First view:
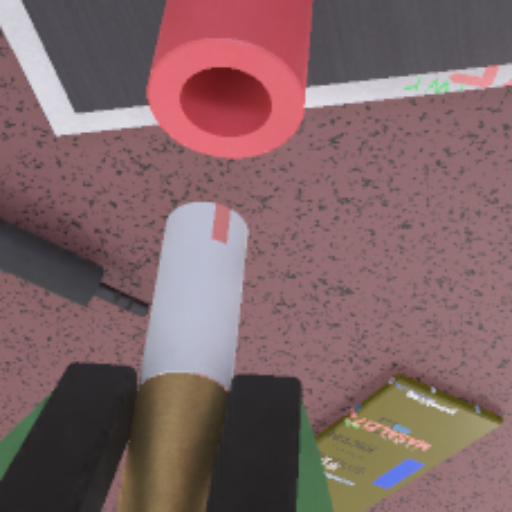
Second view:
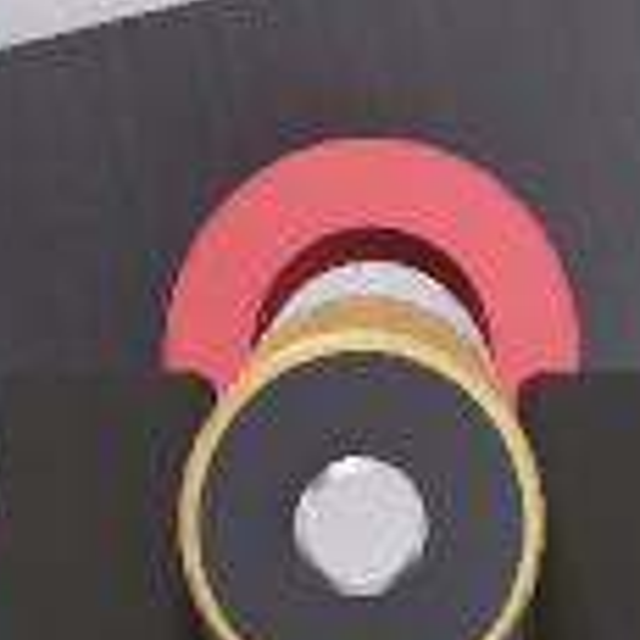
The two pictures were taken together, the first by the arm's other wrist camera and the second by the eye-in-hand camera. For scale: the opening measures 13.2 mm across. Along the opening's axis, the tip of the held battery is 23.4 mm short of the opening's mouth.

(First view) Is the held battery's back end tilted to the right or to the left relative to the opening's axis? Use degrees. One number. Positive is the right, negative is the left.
1
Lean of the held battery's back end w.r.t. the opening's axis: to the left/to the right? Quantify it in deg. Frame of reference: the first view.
right, 1°
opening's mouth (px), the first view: (225, 103)
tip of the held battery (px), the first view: (207, 227)
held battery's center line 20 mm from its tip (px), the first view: (189, 356)
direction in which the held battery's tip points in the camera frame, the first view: [0.03, -0.76, 0.65]
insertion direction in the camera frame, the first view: [0.04, -0.76, 0.65]
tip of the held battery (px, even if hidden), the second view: (373, 381)
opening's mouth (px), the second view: (372, 351)
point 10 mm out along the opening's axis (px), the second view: (372, 367)
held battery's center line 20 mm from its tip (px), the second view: (369, 430)
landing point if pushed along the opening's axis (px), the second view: (372, 342)
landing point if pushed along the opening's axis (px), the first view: (225, 105)
